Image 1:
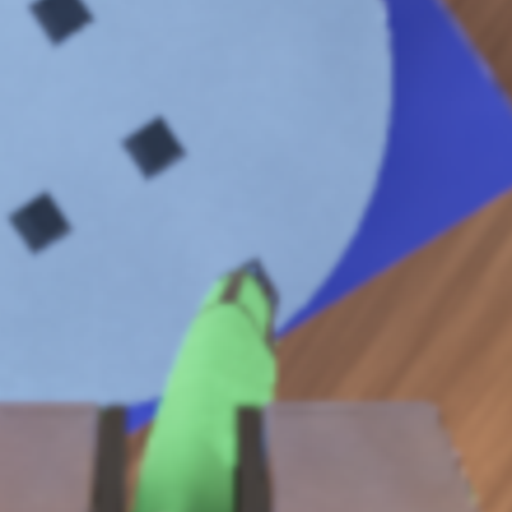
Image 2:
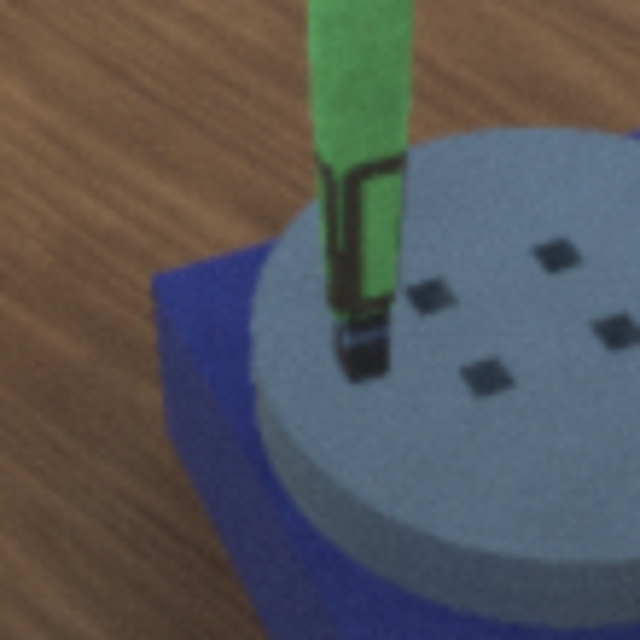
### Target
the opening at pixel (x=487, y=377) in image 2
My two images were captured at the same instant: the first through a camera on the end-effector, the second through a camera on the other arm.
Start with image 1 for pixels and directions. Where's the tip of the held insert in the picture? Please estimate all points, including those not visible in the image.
(249,284)
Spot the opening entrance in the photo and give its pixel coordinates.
(154,148)
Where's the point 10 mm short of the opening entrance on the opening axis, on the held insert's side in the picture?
(143,167)
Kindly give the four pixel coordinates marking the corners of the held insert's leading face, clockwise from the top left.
(223,277), (256,260), (274,291), (242,309)
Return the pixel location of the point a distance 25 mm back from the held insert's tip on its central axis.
(230,356)
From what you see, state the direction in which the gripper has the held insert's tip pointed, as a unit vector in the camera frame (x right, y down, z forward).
[0.08, -0.12, 0.99]
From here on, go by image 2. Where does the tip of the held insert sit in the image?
(361,368)
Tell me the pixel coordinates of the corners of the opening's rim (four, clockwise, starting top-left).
(456,369), (496,355), (518,385), (477,399)
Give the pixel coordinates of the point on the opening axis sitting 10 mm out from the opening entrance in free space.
(492,293)
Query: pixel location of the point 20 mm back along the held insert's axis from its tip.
(361,178)
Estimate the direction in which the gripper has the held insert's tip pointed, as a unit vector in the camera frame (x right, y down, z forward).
[-0.01, 0.77, 0.64]
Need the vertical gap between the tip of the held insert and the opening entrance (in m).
0.0076
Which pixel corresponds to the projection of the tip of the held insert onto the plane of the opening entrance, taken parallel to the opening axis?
(362,432)
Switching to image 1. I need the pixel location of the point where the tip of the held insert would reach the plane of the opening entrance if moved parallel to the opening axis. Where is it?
(253,266)
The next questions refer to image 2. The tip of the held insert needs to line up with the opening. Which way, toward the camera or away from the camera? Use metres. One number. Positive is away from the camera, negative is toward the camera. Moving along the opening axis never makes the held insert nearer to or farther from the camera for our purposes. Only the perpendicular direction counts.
0.0068
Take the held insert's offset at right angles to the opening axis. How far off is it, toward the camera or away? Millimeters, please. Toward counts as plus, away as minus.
+6.8 mm
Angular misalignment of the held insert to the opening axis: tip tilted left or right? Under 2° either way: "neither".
neither
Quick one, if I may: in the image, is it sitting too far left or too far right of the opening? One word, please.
left
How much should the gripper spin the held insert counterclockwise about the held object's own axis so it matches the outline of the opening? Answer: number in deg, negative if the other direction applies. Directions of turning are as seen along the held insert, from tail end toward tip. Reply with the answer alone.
4
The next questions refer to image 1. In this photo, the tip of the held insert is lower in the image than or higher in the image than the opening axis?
lower
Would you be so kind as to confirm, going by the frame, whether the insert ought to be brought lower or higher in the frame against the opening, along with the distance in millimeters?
Higher, 9.6 mm
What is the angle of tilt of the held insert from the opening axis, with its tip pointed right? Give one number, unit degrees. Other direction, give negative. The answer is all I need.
0
